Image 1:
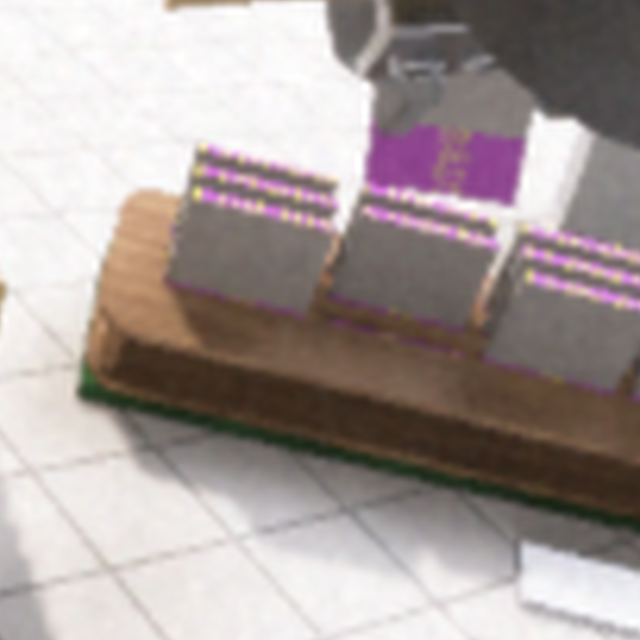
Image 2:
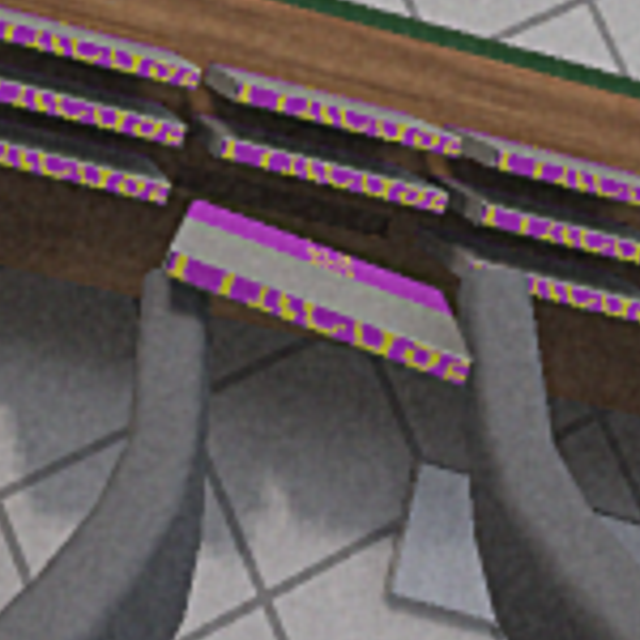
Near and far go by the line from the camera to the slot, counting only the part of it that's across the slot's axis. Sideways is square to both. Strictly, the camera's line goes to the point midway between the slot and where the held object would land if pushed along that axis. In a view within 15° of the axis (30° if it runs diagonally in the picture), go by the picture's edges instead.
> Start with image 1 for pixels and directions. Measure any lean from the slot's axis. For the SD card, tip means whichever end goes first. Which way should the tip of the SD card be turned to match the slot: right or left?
Left

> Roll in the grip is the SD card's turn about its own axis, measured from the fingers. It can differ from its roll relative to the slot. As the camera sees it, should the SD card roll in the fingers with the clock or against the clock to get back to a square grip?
against the clock

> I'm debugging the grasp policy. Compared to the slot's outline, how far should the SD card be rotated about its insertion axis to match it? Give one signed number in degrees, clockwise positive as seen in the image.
-5°

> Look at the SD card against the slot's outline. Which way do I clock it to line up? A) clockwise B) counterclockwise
B

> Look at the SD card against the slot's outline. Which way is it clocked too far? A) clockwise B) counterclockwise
A

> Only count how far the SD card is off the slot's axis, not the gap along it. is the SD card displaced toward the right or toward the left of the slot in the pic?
toward the left
